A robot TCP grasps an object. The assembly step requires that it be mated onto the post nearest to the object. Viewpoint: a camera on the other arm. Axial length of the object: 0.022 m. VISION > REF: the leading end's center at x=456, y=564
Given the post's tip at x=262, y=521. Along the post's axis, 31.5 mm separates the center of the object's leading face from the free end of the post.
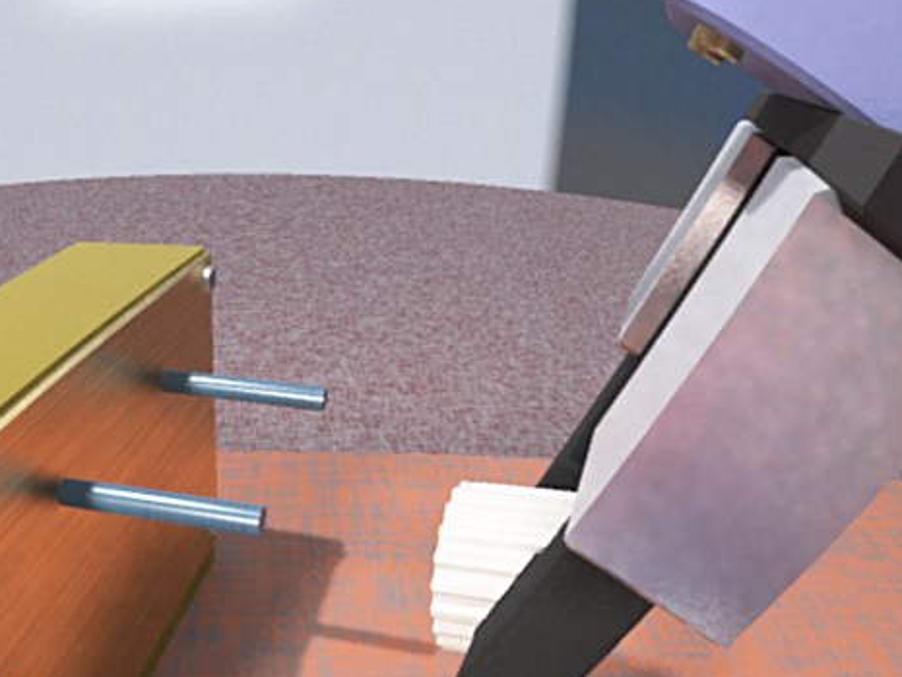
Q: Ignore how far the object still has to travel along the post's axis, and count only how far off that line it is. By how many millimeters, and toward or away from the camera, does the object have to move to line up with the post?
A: 3.2 mm away from the camera.
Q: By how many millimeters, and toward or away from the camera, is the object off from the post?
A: 3.2 mm toward the camera.
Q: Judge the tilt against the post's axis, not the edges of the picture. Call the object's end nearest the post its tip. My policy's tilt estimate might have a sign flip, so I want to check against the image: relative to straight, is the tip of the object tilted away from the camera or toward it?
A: The tip is tilted away from the camera.
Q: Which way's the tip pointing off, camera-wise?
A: Away from the camera.
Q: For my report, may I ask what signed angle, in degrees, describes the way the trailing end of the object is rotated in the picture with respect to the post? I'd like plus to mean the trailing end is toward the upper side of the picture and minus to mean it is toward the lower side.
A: +2°
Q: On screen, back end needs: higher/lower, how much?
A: Lower, 2°
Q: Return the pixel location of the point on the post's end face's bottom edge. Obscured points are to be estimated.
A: x=259, y=537
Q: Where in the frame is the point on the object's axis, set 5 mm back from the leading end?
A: x=488, y=569
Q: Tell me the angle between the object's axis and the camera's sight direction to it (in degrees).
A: 76°
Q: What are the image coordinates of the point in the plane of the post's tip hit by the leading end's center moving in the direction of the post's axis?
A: x=255, y=532
